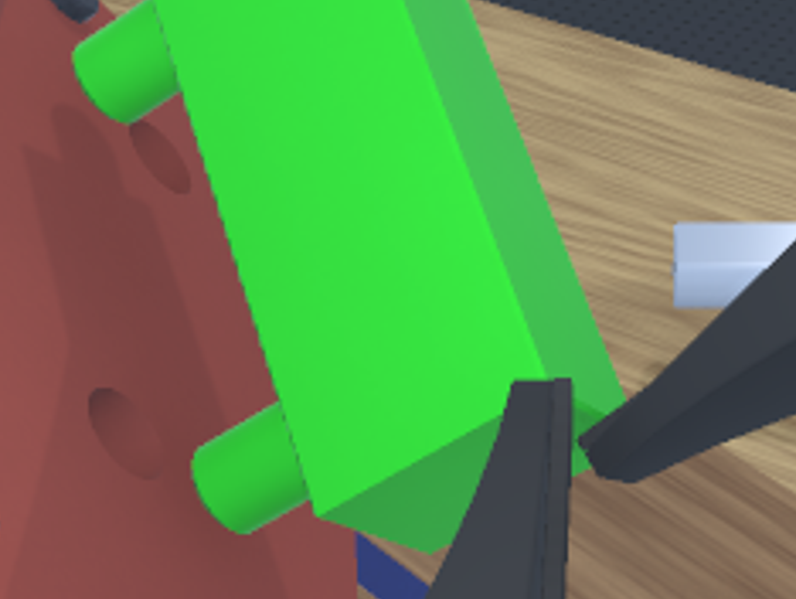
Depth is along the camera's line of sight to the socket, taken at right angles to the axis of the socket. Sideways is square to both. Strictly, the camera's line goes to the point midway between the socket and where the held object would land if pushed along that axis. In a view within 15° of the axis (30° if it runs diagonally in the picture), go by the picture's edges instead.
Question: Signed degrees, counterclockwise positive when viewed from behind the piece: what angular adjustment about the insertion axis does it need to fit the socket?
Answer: -28
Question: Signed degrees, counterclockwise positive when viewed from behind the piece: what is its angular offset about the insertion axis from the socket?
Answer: +28
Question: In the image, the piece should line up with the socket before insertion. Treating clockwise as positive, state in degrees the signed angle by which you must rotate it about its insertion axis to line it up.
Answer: +28°
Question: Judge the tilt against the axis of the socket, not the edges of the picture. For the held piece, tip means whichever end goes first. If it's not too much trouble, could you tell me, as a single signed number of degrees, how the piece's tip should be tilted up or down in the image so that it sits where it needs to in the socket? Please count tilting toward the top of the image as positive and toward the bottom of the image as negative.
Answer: -2°
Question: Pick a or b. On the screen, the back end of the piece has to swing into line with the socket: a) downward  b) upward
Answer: b
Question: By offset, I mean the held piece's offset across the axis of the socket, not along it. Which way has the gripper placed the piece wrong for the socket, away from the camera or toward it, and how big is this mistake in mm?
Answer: Toward the camera, 2 mm.
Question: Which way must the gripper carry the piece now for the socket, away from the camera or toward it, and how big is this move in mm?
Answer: Away from the camera, 2 mm.
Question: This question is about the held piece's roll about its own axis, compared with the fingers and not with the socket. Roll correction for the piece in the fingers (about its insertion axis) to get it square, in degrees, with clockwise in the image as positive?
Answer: -4°
